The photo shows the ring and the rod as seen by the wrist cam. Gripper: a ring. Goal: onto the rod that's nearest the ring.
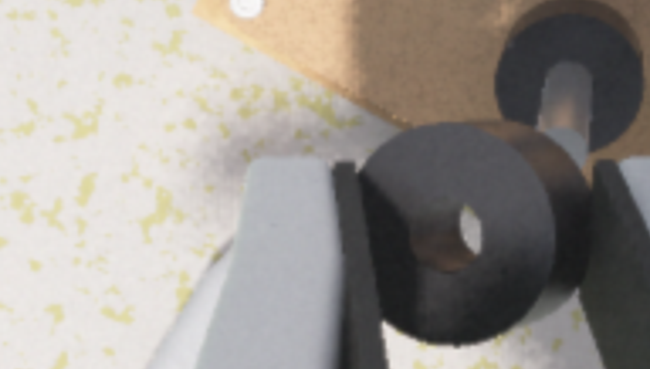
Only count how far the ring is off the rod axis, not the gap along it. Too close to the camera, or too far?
Too close.

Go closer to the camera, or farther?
Farther.

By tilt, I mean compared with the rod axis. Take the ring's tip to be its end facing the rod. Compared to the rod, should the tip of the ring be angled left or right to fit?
Left.

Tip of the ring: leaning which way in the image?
Right

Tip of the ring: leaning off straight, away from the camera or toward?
Away

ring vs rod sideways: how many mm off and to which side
6.1 mm, left

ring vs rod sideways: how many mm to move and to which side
6.1 mm, right
